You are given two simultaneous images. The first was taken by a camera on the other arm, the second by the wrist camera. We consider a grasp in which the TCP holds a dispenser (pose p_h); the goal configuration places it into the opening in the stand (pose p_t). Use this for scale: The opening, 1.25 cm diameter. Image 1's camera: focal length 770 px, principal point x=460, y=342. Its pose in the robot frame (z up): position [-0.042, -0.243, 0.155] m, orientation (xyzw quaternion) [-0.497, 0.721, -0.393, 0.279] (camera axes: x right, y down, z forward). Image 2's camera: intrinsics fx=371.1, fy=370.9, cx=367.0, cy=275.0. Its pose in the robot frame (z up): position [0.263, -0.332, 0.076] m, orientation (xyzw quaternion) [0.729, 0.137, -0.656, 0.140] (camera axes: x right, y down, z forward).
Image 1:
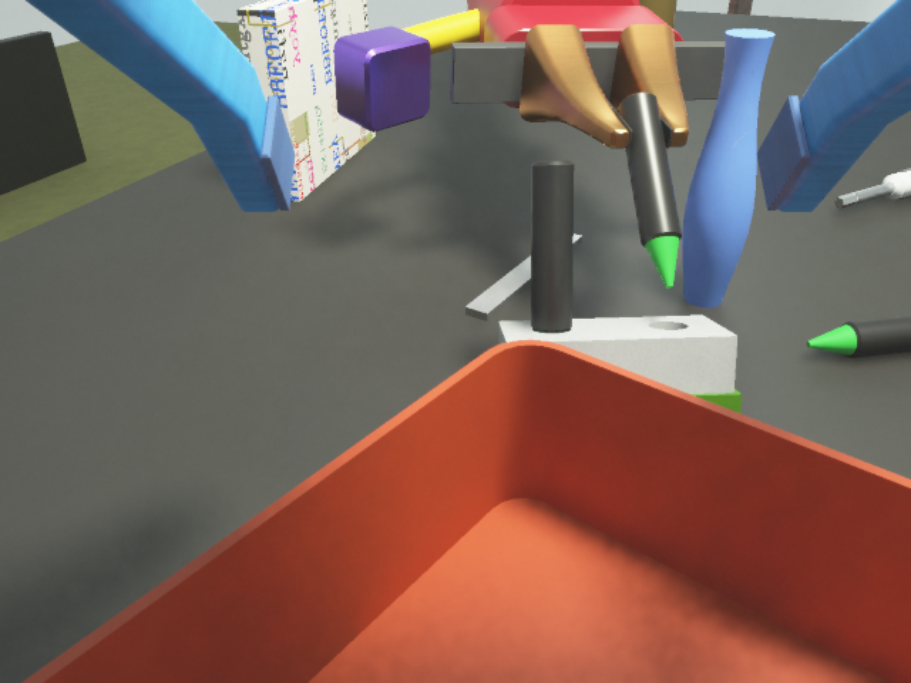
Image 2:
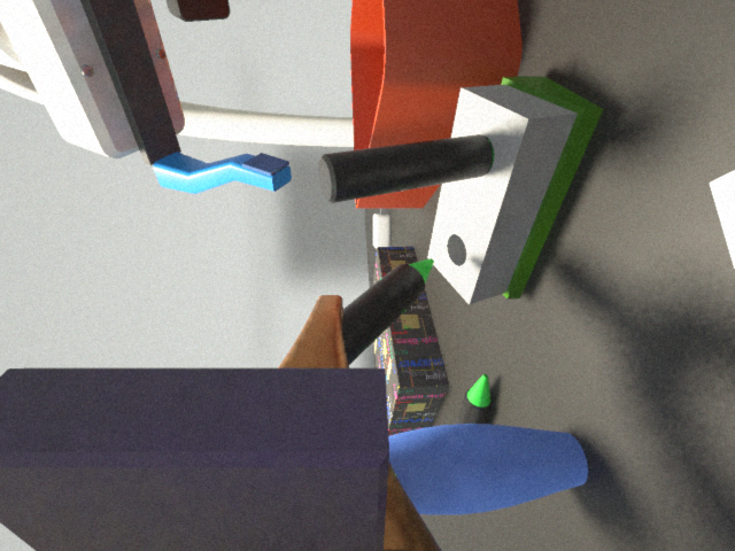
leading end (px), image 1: x=669, y=286
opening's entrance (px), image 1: x=668, y=325
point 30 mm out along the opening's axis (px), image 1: x=672, y=231
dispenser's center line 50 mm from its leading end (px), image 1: x=645, y=146
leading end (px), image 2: x=431, y=261
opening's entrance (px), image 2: x=456, y=250
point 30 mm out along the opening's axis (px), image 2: x=386, y=267
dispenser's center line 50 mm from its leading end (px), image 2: x=344, y=337
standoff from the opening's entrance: 12.2 mm
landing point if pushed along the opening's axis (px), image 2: x=459, y=254
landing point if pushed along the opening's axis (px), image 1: x=667, y=324
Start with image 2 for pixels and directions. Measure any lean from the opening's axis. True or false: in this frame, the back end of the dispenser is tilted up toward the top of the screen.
False
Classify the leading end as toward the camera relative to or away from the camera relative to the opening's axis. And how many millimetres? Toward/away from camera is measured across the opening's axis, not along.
toward, 1.1 mm
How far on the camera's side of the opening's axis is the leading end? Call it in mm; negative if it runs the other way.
+1.1
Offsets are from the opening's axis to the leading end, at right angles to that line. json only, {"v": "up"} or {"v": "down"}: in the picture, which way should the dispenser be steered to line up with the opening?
{"v": "up"}
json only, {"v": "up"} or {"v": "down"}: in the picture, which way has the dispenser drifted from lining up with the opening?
{"v": "down"}
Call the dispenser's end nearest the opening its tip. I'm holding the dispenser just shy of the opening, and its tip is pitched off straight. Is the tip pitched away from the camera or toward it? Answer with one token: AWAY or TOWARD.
AWAY
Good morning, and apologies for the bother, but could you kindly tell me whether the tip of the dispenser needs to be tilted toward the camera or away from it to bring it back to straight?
Toward
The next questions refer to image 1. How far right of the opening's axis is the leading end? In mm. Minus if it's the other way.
-0.1
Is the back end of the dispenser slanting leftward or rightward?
It slants leftward.
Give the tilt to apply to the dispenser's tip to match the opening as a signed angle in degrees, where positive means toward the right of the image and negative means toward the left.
-11°
